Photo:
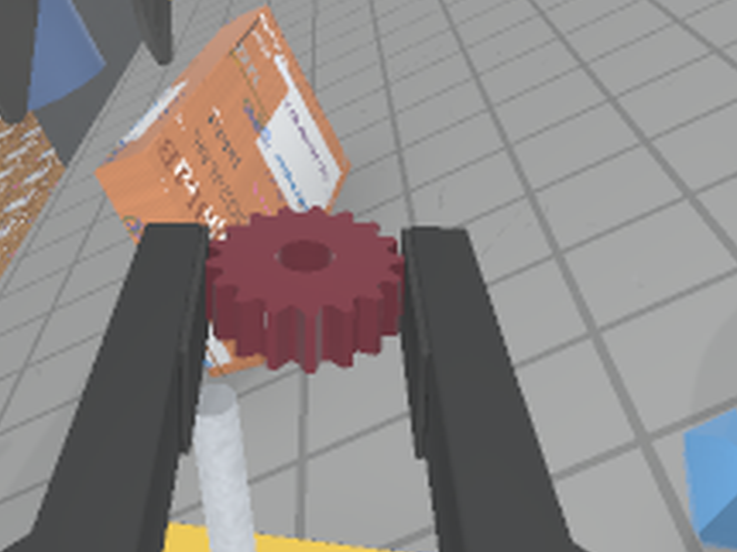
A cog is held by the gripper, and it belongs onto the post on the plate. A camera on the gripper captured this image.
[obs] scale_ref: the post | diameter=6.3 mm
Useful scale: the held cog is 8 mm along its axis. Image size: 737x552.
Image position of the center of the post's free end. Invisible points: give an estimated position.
(212, 399)
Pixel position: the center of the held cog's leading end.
(304, 308)
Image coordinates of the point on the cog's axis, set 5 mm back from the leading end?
(304, 275)
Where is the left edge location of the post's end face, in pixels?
(189, 403)
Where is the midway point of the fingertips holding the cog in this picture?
(305, 271)
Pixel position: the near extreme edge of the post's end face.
(213, 416)
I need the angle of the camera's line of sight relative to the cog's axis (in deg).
55.3°
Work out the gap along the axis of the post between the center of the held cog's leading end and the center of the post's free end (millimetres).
10.0 mm
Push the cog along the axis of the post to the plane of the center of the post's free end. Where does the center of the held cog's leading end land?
(310, 372)
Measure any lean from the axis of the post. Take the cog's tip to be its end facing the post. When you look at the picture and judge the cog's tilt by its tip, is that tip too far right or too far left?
The tip is too far left.
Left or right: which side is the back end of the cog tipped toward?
Right
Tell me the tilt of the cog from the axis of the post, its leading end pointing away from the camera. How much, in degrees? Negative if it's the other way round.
-0.2
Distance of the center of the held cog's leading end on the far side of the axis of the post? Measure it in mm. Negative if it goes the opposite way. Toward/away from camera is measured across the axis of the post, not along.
+2.4
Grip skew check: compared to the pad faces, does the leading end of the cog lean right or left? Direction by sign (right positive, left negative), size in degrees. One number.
0.0
